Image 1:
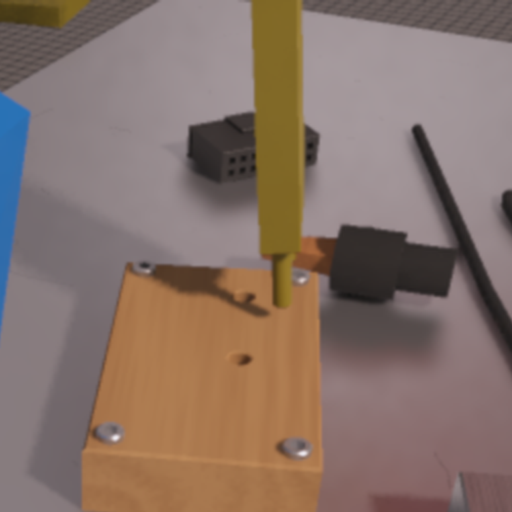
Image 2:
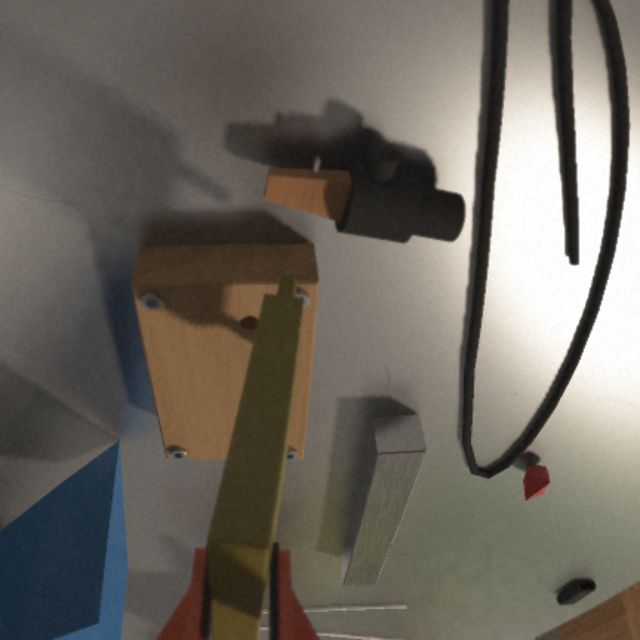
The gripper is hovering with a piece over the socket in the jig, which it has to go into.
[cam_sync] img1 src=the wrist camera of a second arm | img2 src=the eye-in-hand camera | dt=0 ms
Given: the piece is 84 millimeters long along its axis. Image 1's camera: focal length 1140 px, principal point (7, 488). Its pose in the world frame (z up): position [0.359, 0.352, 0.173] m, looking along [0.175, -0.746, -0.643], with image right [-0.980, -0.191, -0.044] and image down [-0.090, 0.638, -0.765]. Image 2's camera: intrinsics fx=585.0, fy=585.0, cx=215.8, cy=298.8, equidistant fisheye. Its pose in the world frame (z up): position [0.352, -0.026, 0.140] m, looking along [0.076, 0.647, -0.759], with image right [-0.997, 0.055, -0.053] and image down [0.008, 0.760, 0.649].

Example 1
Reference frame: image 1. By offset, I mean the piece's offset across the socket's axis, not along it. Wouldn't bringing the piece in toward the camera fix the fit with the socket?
Yes
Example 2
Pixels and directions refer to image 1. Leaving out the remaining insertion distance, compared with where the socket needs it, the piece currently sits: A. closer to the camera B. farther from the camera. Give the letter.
B
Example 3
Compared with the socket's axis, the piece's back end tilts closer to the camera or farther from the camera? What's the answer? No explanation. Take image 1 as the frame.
Farther
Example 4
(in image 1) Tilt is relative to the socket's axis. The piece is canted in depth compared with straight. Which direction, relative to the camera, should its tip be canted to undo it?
Away from the camera
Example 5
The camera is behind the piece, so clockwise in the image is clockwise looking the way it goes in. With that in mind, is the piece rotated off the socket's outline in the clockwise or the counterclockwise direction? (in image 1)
It's rotated off in the clockwise direction.
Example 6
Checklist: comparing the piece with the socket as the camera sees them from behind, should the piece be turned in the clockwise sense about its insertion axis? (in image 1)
No
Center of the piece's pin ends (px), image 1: (284, 282)
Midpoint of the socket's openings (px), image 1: (241, 325)
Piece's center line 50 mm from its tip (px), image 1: (280, 83)
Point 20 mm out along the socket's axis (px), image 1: (249, 254)
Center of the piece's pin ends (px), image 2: (285, 325)
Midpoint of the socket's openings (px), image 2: (250, 359)
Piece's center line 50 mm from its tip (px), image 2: (262, 463)
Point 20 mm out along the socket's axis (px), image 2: (249, 411)
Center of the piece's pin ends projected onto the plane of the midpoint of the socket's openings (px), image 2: (284, 317)
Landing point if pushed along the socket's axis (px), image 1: (283, 293)
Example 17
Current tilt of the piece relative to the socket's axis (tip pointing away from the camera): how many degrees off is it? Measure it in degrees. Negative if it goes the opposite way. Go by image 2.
7
